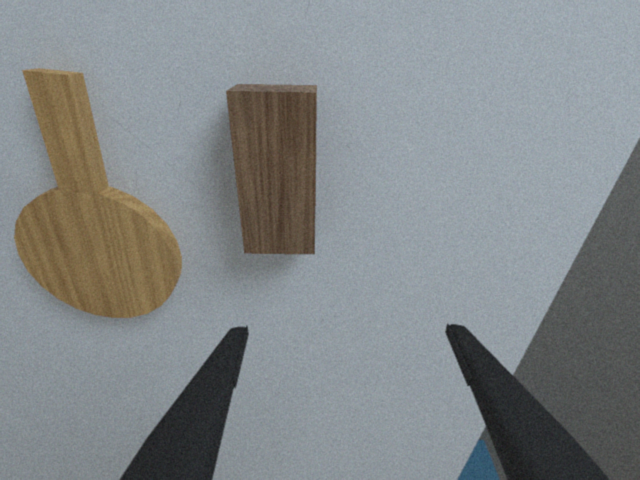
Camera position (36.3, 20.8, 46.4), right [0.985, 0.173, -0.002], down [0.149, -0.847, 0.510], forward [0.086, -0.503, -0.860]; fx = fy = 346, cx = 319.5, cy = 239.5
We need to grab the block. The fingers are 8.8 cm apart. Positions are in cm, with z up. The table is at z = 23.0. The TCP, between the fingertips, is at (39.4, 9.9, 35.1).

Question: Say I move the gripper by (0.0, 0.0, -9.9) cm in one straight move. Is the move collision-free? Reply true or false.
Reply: false
